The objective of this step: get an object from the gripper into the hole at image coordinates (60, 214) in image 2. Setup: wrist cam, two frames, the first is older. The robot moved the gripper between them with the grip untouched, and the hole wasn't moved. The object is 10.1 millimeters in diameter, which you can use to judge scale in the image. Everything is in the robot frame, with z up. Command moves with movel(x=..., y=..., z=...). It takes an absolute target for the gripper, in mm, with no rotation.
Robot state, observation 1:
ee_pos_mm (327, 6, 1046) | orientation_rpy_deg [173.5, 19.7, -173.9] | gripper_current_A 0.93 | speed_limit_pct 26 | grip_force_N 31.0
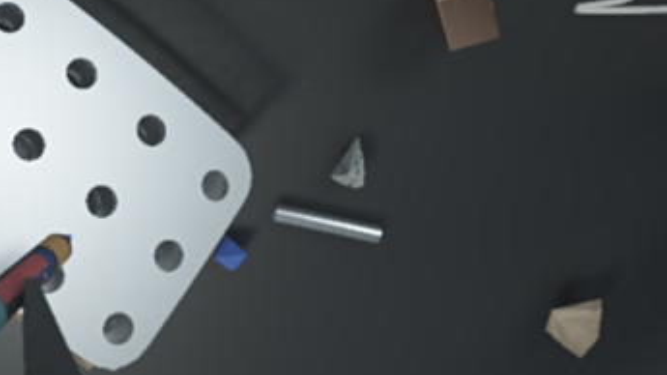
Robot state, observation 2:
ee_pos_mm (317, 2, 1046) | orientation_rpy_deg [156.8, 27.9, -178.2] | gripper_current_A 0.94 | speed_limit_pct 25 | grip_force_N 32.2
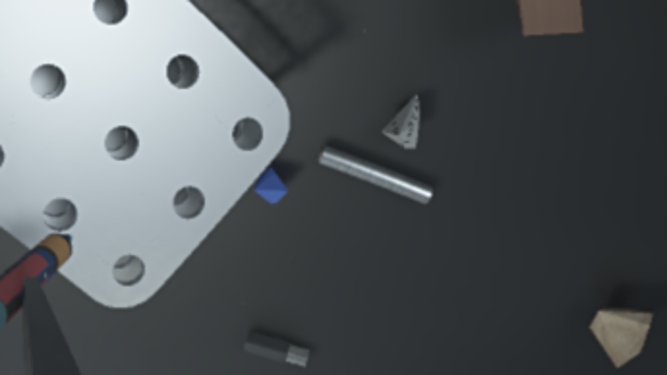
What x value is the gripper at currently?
317 mm
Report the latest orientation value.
[156.8, 27.9, -178.2]
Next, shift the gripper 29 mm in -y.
movel(x=317, y=-27, z=1046)
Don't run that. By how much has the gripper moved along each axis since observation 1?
(-10, -4, 0)
